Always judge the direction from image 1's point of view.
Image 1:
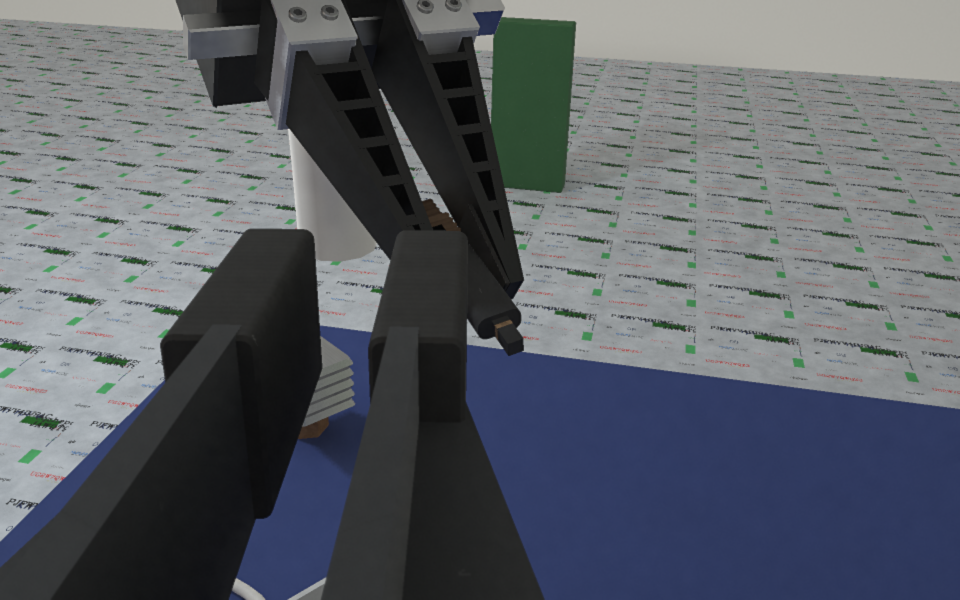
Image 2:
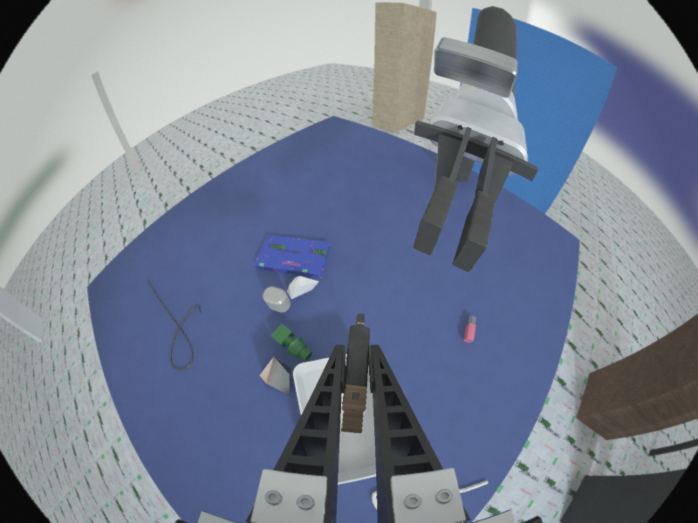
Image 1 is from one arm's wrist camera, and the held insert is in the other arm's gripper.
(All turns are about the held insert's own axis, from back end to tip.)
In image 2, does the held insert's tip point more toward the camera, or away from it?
Away
